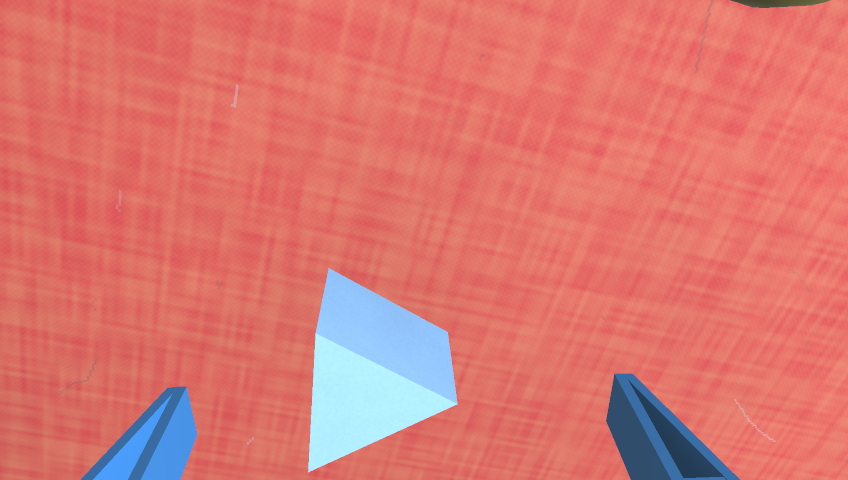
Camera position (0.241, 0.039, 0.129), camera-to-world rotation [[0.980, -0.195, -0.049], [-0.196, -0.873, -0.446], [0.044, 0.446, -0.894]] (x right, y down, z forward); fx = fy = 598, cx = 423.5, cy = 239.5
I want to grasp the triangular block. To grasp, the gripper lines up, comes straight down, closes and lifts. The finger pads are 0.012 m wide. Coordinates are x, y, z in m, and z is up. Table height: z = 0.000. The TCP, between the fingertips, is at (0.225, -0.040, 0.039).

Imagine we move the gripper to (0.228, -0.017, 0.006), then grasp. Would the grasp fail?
Yes

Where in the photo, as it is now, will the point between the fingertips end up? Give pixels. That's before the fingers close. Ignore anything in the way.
(395, 224)
